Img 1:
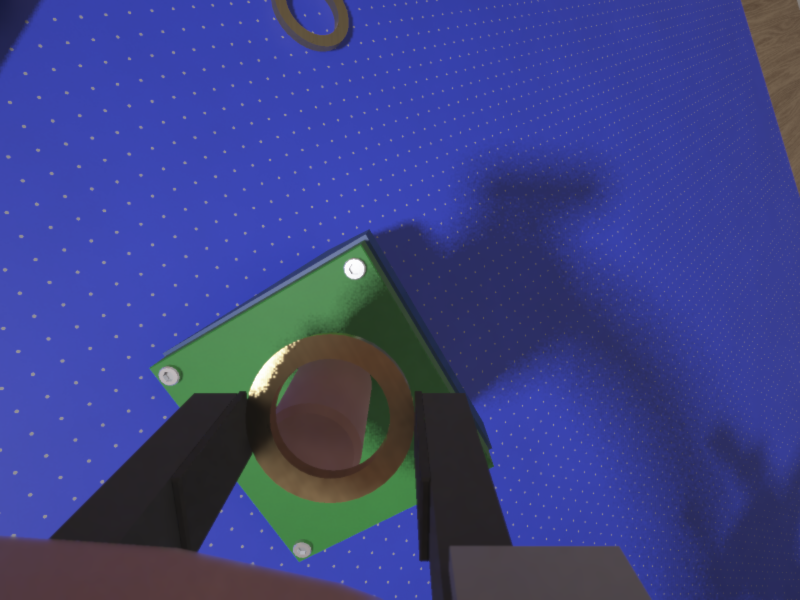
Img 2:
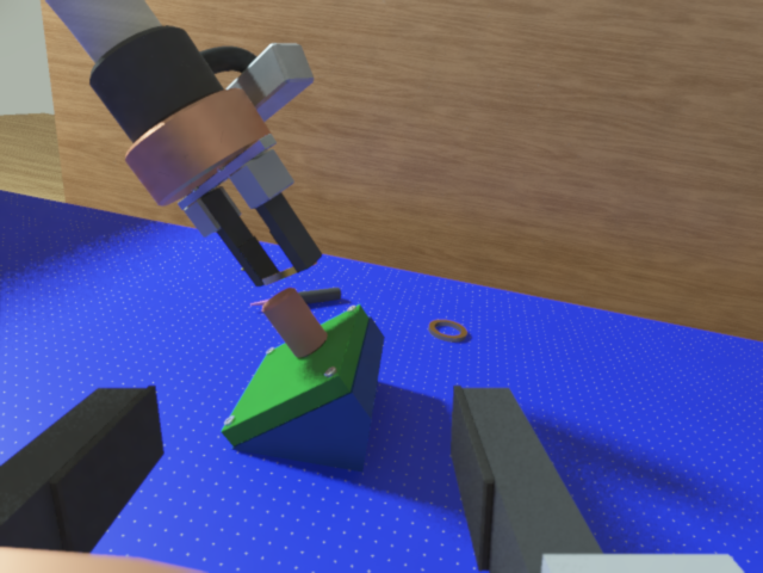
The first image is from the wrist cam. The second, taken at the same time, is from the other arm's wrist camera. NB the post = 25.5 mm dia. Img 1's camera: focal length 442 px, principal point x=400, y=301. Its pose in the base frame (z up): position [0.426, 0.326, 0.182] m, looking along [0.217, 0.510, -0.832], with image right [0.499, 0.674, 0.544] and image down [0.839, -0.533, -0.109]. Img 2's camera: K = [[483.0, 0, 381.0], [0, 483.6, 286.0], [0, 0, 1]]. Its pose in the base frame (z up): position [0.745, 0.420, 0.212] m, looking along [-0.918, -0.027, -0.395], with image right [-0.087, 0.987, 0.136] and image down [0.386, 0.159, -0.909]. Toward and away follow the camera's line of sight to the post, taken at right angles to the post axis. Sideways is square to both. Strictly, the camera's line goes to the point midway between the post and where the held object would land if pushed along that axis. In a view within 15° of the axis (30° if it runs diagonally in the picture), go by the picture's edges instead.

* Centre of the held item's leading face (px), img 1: x=333, y=413
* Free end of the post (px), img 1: x=310, y=453
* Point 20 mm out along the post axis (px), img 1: x=290, y=510
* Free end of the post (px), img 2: x=276, y=297
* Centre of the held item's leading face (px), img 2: x=291, y=274
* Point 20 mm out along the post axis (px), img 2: x=258, y=271
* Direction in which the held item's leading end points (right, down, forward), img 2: [0.38, 0.92, 0.12]
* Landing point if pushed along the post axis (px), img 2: x=297, y=282
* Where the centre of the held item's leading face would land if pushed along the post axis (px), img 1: x=337, y=400

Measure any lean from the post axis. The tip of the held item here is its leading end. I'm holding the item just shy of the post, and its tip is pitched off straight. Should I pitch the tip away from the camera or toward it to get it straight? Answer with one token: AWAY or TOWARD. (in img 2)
AWAY

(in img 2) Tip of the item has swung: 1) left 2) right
1

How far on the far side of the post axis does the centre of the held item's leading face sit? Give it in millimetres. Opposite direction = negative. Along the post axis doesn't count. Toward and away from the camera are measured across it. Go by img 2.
+2
